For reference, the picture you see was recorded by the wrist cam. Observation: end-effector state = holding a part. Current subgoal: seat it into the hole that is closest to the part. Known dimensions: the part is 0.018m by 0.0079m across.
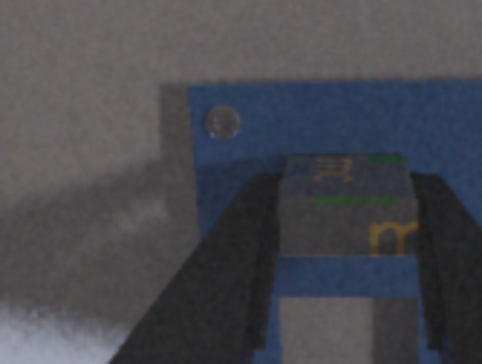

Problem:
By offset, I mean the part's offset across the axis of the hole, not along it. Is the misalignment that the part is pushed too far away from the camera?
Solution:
No
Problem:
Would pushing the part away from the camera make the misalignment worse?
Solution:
No
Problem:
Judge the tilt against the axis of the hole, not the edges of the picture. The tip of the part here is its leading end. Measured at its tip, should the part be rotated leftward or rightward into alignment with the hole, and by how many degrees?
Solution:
Rightward, 3°
